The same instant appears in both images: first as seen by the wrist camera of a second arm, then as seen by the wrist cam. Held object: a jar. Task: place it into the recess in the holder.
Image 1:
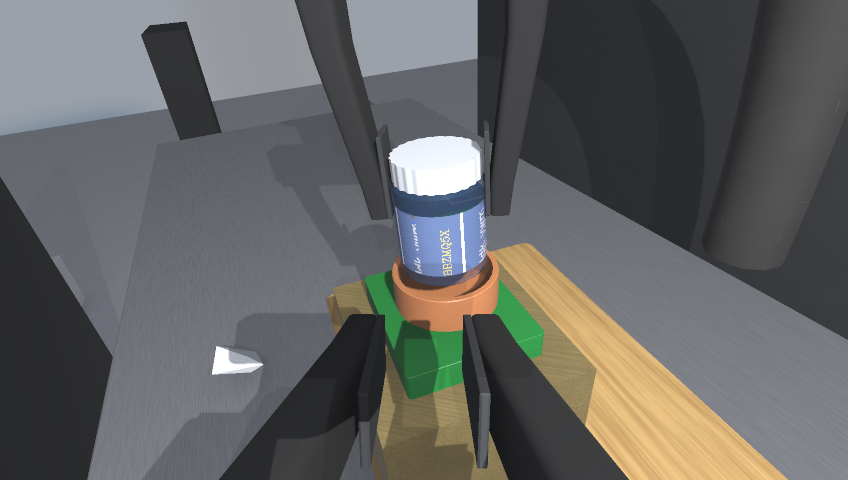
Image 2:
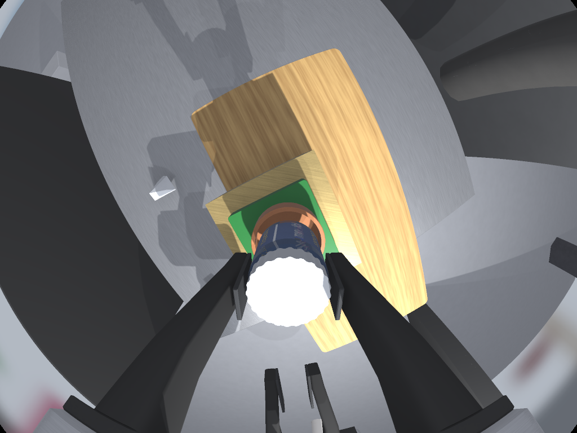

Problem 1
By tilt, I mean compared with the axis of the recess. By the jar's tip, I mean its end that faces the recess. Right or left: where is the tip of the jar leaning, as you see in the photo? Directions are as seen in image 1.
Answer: right
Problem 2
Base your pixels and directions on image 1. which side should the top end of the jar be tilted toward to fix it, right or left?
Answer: right
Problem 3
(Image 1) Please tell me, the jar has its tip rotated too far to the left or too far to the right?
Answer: Too far to the right.
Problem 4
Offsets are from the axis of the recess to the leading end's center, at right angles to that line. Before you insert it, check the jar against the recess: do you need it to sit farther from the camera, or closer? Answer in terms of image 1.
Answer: Farther
